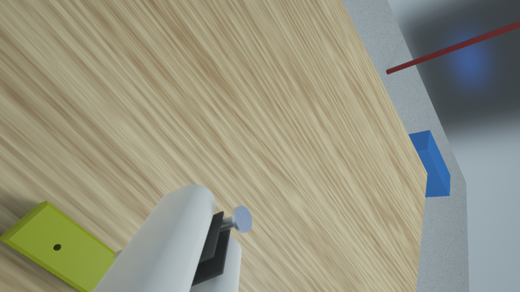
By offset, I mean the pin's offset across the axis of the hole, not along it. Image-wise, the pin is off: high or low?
High
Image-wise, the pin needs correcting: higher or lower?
Lower
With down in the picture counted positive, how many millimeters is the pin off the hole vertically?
-1 mm
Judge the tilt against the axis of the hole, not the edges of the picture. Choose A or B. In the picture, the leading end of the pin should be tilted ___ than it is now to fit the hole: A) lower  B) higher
B
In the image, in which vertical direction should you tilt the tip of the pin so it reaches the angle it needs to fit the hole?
Up
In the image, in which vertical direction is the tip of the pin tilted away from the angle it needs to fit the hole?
Down
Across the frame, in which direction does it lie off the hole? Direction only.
right
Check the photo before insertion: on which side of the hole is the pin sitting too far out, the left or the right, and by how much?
The right, 1 mm
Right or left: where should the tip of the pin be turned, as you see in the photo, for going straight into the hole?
right
